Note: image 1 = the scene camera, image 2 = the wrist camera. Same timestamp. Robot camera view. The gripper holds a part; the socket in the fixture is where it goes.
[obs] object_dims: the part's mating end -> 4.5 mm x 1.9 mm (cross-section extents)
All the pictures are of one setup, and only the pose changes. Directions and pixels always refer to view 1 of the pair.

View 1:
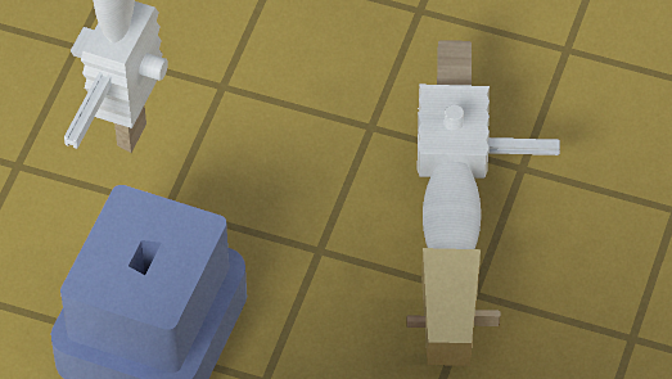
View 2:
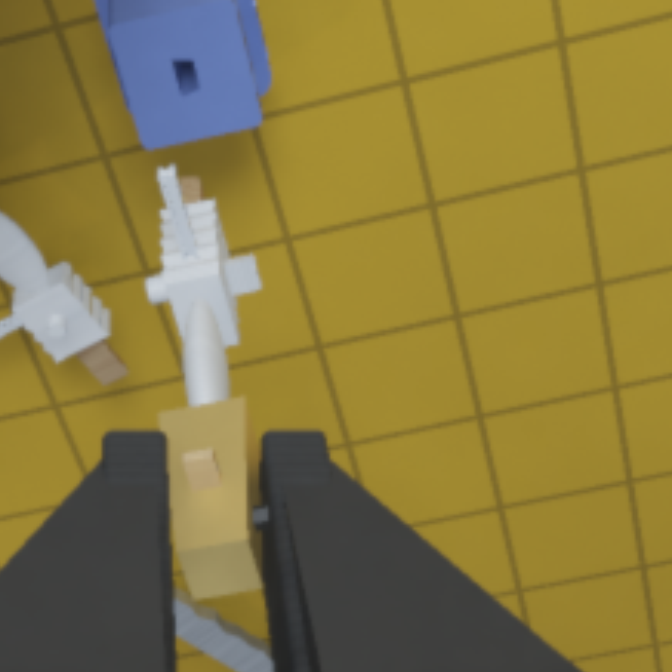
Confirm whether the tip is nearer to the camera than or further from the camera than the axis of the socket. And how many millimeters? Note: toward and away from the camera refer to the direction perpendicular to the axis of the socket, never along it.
0.0 mm
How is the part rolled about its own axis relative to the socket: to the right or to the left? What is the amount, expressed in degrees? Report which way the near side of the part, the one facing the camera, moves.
0°
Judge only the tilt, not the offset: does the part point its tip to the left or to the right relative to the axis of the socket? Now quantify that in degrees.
0°
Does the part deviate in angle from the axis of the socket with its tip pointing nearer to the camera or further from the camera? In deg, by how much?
0°
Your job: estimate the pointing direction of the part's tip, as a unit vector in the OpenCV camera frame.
[-0.02, 0.53, 0.84]
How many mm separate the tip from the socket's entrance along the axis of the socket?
23.9 mm

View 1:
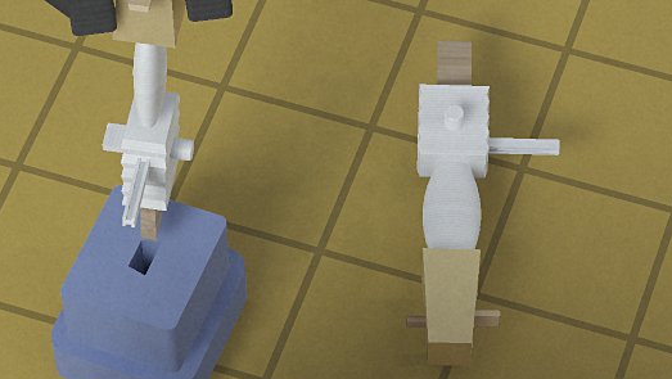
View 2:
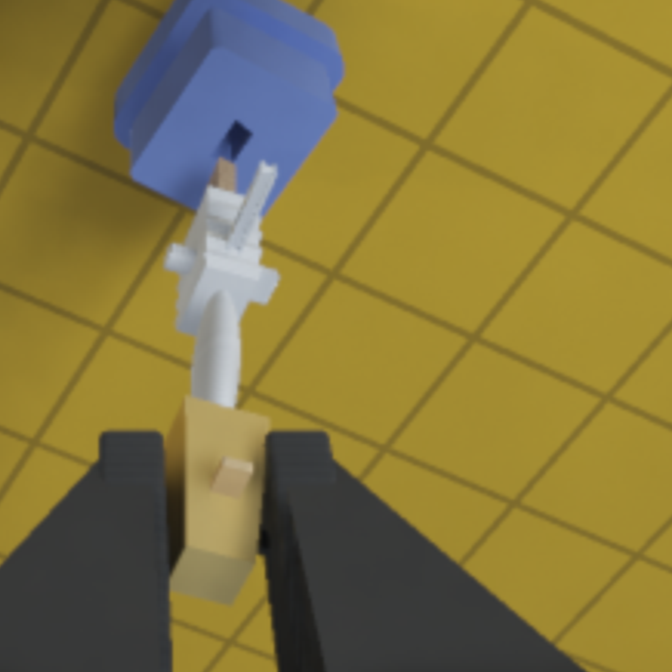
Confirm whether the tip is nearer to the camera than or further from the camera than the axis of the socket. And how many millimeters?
Further, 2.1 mm
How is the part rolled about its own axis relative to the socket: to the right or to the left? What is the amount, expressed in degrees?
Right, 13°
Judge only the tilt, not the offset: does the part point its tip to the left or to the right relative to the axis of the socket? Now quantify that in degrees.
Left, 4°
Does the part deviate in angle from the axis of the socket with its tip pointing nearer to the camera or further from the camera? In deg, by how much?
Nearer, 6°
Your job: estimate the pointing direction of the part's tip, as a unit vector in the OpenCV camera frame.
[-0.06, 0.63, 0.78]
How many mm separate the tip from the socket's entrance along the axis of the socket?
2.5 mm

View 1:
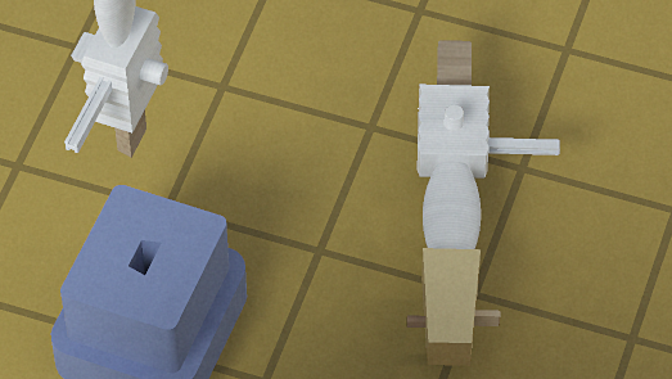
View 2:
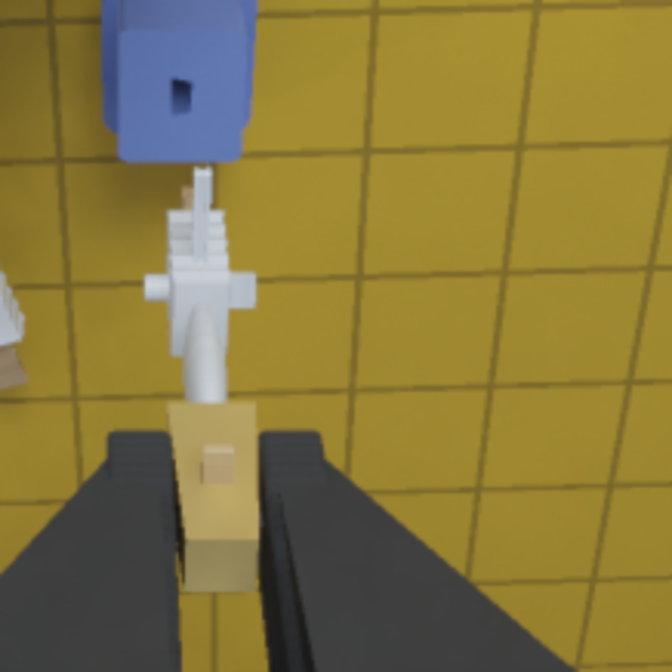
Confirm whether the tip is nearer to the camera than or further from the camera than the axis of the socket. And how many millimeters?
0.0 mm
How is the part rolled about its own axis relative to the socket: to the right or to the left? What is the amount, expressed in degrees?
0°
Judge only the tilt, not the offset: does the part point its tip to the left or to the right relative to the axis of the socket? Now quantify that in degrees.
0°
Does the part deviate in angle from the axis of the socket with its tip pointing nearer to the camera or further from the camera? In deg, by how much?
0°
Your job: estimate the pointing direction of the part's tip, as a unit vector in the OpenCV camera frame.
[-0.02, 0.54, 0.84]
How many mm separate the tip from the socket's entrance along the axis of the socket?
23.0 mm

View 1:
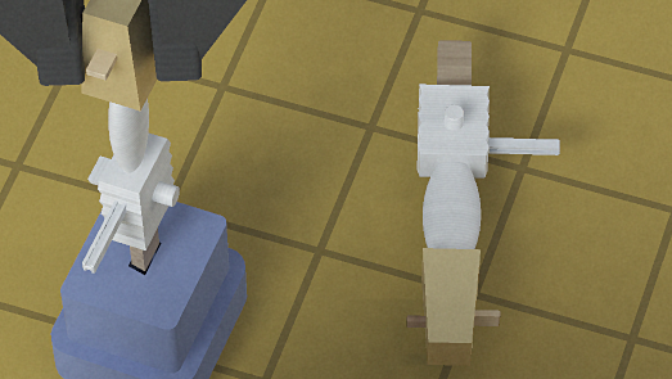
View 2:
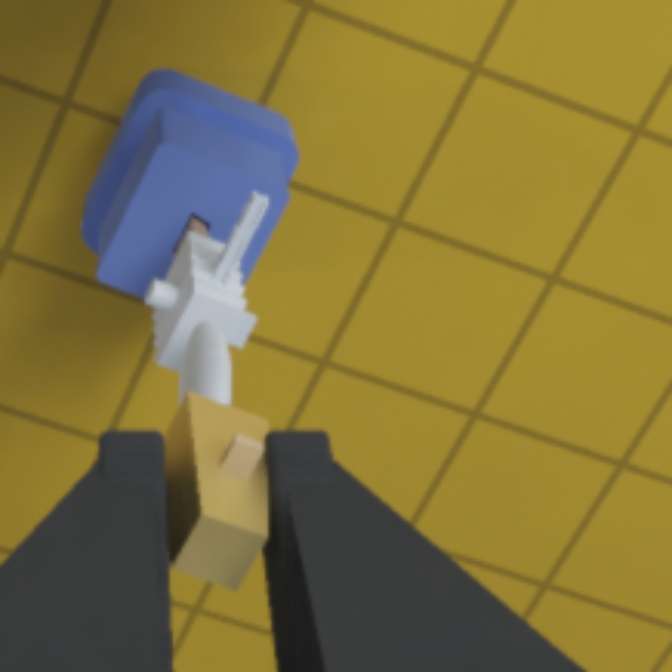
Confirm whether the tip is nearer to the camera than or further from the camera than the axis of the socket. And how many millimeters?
Nearer, 0.2 mm
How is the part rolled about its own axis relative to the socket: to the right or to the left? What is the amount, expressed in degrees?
0°
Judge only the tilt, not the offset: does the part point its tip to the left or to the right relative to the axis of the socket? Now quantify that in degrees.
0°
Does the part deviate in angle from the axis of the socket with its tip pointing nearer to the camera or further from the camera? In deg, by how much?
0°
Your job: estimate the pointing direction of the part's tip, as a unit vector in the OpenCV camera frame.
[-0.01, 0.54, 0.84]
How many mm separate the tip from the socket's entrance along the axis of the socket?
0.2 mm

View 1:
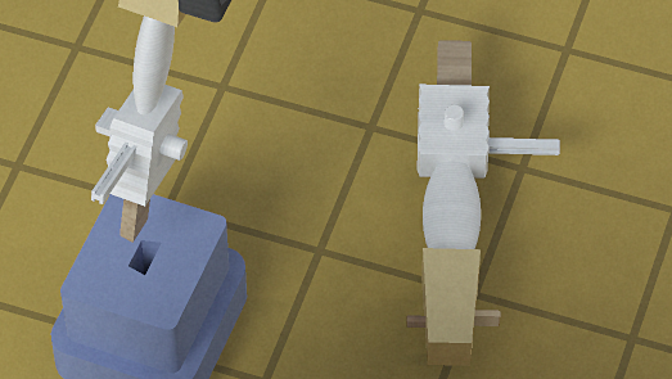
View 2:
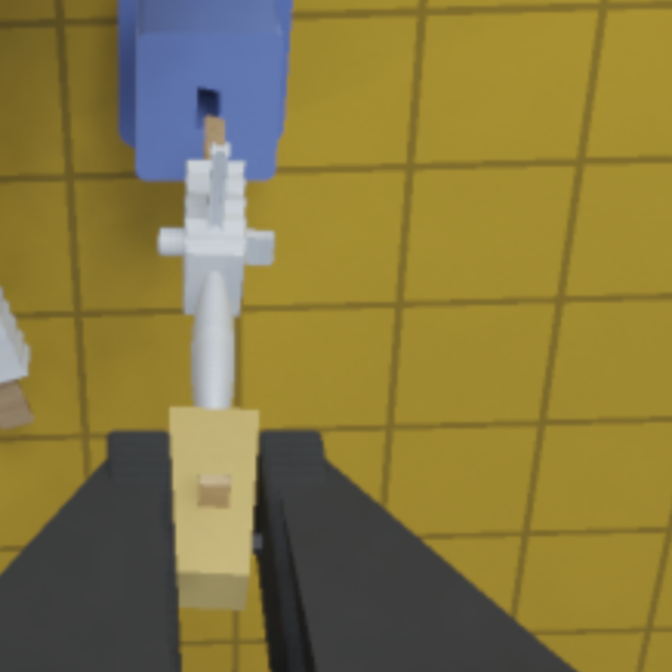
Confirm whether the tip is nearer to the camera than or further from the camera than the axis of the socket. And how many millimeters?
Nearer, 1.7 mm
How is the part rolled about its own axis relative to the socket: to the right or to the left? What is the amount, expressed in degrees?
0°
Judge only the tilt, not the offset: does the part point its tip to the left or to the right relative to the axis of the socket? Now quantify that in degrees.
Left, 10°
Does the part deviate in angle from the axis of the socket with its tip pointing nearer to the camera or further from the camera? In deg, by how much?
Nearer, 11°
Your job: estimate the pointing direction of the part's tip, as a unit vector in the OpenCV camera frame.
[-0.15, 0.70, 0.70]
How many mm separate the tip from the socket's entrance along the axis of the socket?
8.1 mm
